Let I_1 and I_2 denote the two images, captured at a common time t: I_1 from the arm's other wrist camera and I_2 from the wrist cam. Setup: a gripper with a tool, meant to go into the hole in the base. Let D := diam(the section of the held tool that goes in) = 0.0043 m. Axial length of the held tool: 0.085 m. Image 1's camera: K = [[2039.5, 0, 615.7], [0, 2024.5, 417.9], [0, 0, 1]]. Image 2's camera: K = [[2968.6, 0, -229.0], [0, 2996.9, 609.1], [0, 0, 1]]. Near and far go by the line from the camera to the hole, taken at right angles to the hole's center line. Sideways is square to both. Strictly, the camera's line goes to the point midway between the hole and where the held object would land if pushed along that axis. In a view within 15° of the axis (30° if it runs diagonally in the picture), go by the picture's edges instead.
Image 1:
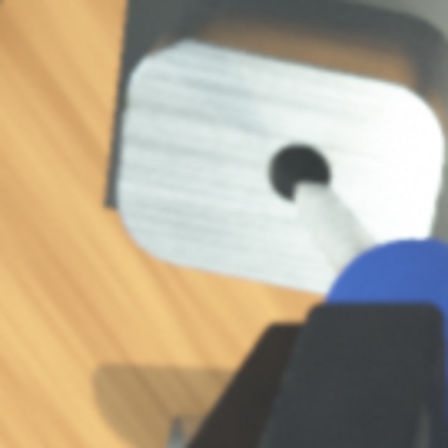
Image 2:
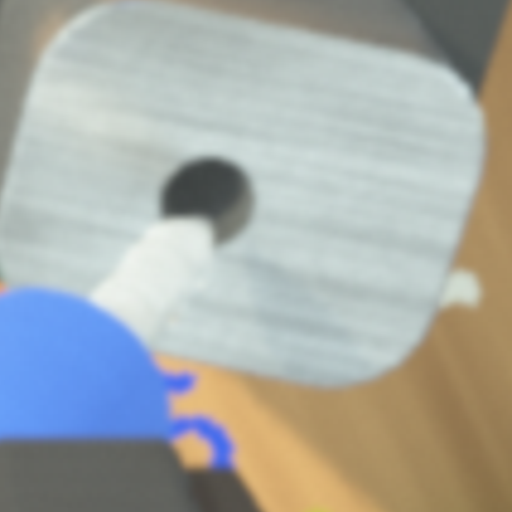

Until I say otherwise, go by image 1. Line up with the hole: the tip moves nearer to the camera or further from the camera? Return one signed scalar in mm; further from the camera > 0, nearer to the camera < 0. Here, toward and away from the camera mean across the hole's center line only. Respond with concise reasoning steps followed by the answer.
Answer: Image 1: tip at (300, 185), hole at (299, 174)
Image 2: tip at (205, 222), hole at (207, 202)
Let g be the gap along the axis, d the offset away from image 1's camera, and s the offset to the right in image 1
s ≈ 0.5 mm
In image 1 it looks 0.9 mm out along the axis: 0.36 g + 0.93 d = 0.9
In image 2 it looks 1.0 mm out along the axis: 0.34 g - 0.61 d - 0.71 s = 1.0
Solving: g = 3.4 mm, d = -0.3 mm
=> 0.3
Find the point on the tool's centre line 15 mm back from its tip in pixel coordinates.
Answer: (345, 242)
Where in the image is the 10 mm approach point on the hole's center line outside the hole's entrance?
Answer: (283, 213)
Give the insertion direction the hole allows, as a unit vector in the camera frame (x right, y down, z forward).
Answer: [0.00, -0.44, 0.90]
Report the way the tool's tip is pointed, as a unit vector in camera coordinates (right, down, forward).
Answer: [-0.37, -0.41, 0.83]
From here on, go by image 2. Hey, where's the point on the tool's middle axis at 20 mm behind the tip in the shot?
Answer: (112, 334)
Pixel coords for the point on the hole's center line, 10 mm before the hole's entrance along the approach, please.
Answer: (229, 258)
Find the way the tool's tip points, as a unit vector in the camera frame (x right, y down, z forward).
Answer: [0.37, -0.41, 0.83]
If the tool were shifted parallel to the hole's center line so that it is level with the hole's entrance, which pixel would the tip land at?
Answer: (198, 204)
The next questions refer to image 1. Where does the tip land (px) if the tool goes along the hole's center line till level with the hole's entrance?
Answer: (305, 173)
